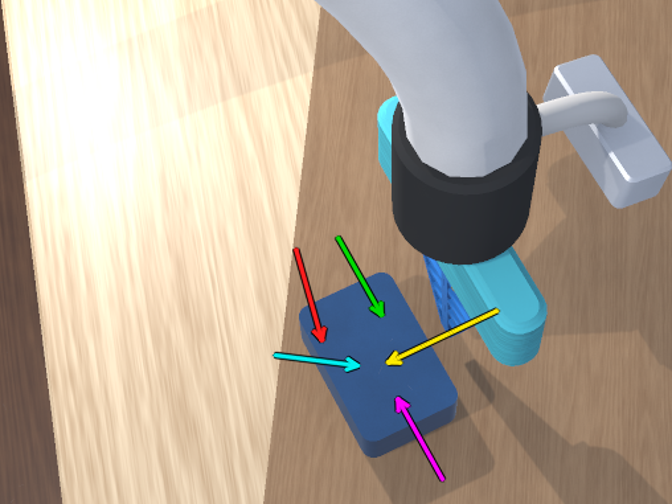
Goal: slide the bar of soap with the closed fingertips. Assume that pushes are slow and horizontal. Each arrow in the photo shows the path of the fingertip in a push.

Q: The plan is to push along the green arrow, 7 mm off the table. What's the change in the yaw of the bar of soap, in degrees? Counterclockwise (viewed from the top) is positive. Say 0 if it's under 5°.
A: -9
